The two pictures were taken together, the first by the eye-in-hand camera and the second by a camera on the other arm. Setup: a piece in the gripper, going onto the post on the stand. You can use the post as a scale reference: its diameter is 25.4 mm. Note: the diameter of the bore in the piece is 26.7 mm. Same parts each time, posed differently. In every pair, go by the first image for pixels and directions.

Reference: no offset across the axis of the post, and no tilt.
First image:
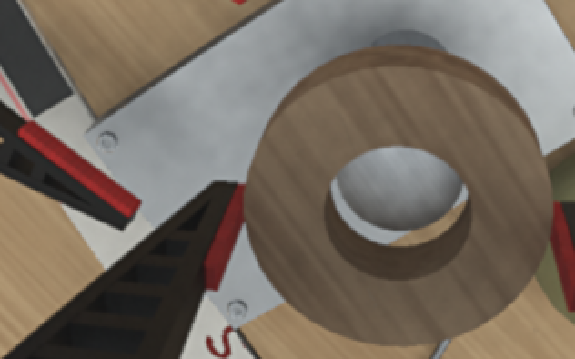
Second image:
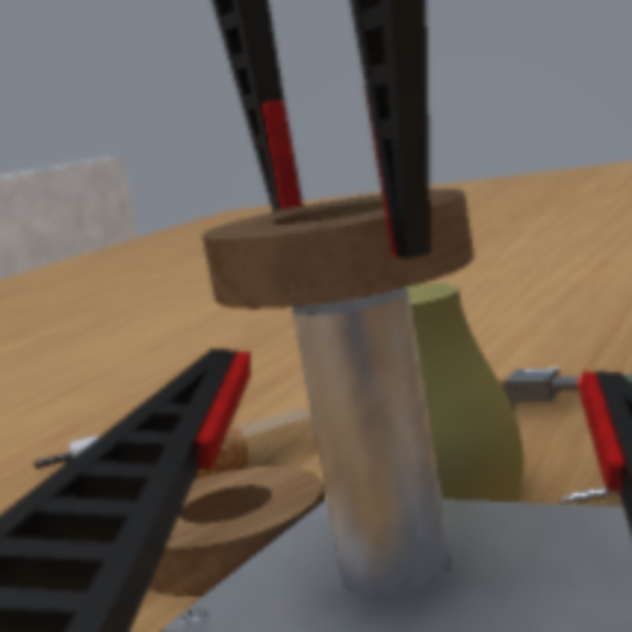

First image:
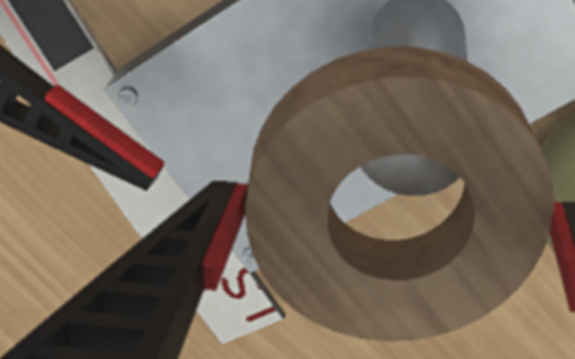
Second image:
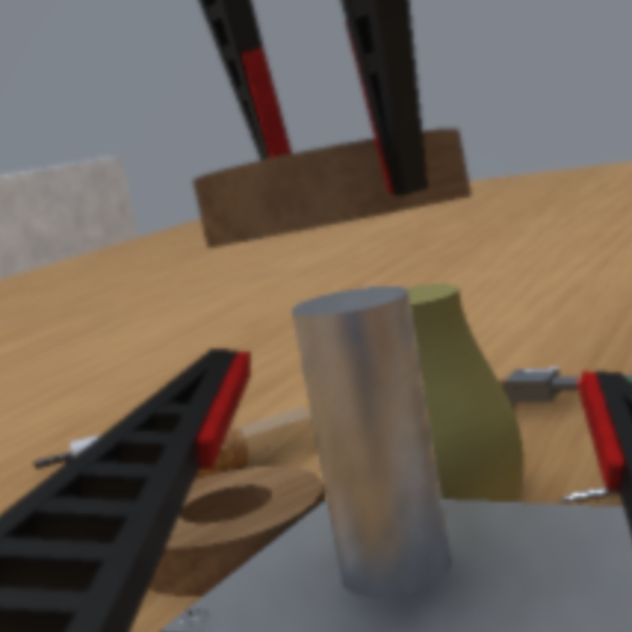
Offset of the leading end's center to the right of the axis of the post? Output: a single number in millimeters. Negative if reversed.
-3.2
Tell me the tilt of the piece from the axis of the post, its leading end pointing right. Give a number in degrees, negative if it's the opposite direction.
-6
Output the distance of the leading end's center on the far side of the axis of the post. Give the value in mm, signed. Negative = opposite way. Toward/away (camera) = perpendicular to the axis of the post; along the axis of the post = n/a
-0.3
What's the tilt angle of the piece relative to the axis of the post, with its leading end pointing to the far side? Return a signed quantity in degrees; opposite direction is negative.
-1
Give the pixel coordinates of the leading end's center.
(395,181)
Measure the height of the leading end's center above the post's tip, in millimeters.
17.2

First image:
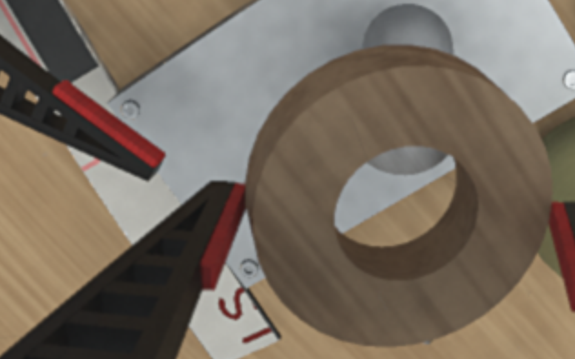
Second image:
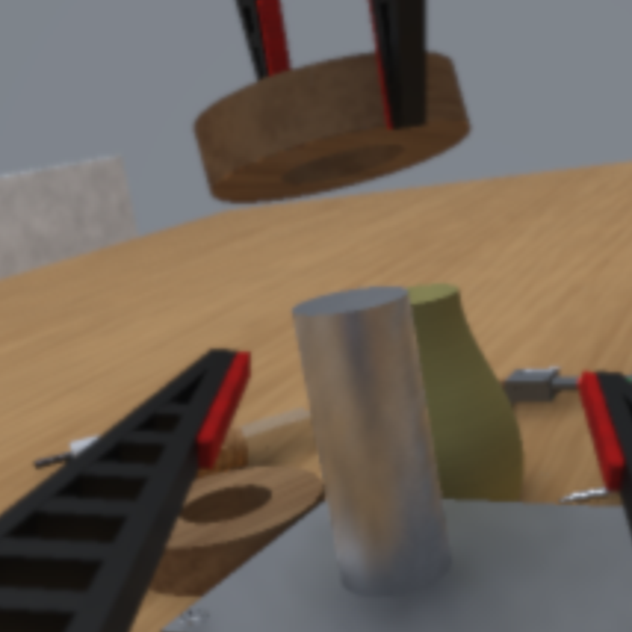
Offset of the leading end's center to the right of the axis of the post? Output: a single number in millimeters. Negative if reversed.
-1.8
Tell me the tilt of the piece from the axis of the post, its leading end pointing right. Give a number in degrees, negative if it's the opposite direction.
-15
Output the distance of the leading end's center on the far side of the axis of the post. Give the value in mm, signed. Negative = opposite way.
+2.9
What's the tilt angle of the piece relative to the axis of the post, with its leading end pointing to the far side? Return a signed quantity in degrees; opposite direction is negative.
0
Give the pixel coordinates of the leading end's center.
(389,184)
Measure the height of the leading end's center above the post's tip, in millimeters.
28.8

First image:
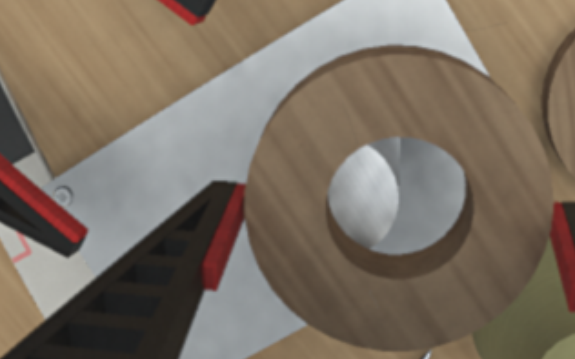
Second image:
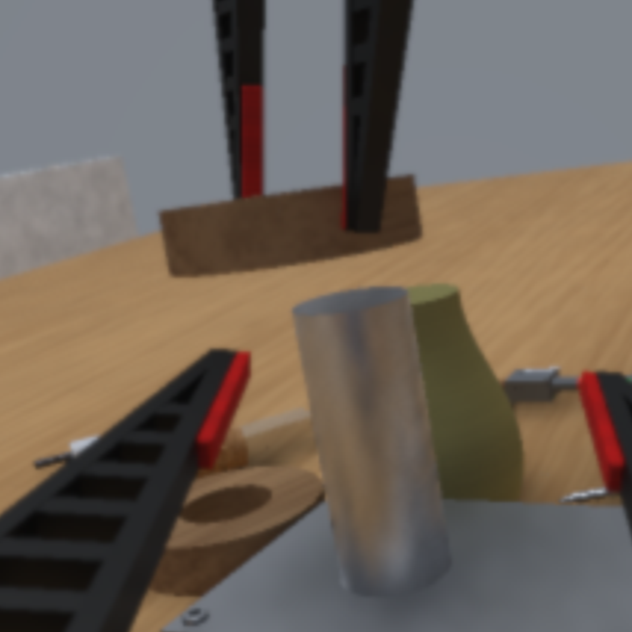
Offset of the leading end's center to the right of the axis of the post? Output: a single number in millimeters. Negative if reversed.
+12.5
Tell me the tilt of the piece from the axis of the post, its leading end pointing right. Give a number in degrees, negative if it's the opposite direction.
-3
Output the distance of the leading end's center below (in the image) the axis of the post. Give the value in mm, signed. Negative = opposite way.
-4.3
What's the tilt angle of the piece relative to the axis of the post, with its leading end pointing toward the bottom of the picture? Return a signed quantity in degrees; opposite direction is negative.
-3
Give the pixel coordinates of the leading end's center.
(396,188)
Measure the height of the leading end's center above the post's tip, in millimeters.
10.2

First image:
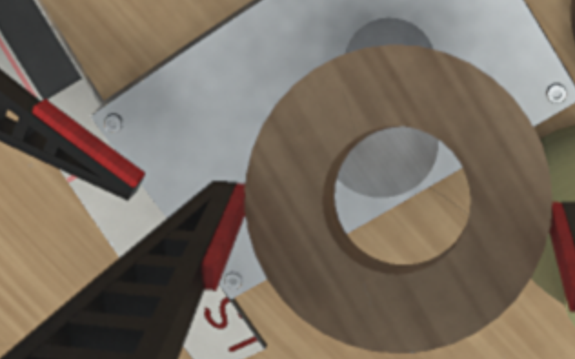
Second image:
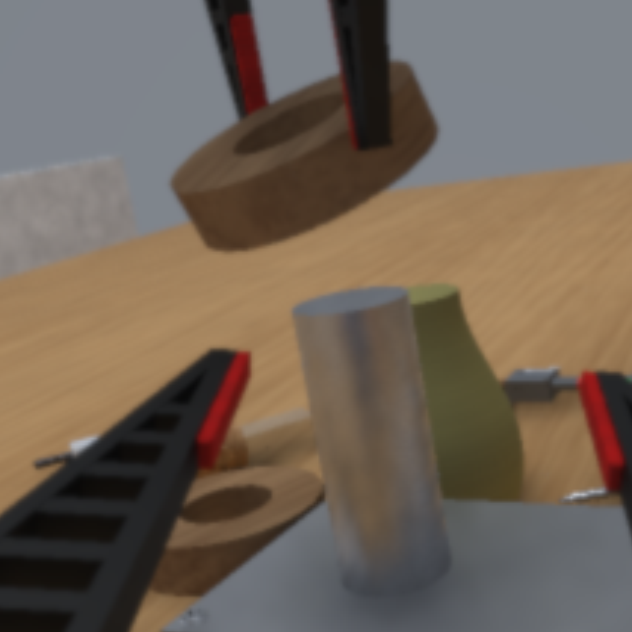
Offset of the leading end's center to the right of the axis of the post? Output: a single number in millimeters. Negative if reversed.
+5.6
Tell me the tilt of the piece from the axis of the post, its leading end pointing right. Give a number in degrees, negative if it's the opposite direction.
+6
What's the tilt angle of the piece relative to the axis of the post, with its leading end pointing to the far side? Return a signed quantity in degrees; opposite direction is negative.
+20
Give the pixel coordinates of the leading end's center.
(403,195)
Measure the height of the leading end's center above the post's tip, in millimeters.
25.8

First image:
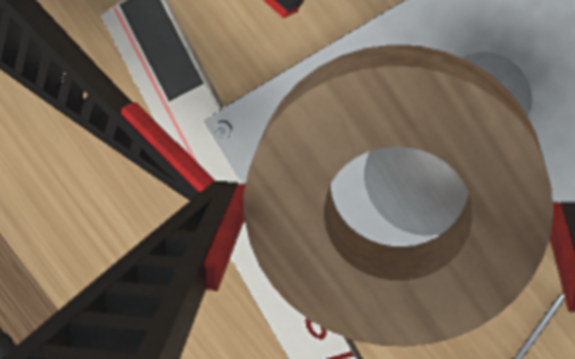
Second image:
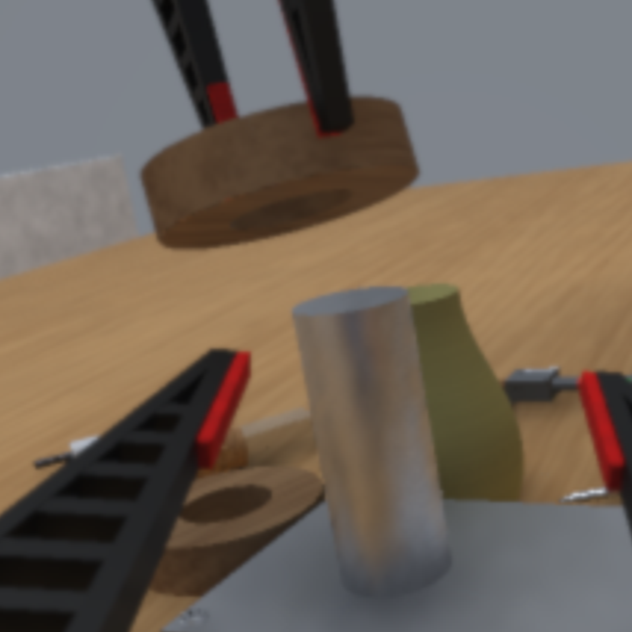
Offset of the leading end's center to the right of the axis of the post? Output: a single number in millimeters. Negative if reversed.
+2.6
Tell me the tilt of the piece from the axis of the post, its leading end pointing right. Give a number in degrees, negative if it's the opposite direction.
-17
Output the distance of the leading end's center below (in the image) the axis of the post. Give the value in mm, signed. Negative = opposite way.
-8.4
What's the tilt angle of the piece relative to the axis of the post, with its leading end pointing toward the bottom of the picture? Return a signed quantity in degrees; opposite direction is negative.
-1
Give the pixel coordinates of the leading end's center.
(399,184)
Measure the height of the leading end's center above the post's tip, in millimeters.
21.2
